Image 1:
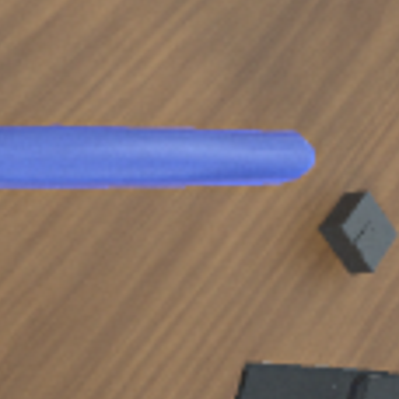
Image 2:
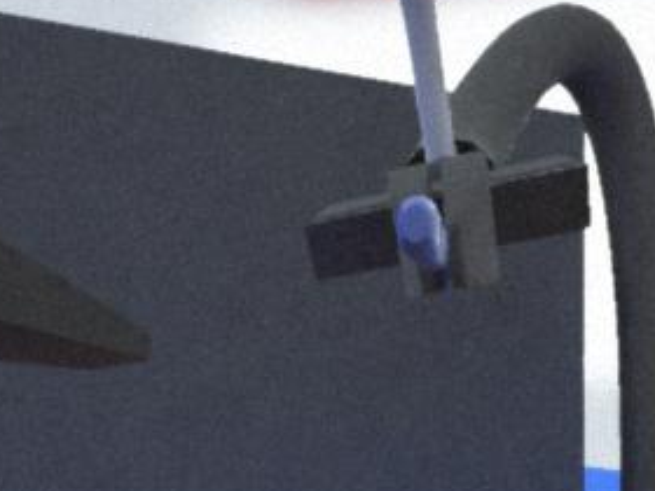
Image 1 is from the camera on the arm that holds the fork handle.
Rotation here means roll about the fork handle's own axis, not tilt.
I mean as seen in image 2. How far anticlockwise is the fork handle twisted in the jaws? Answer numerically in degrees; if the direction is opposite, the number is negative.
-12
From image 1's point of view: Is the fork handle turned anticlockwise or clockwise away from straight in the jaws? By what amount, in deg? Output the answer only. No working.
anticlockwise, 12°
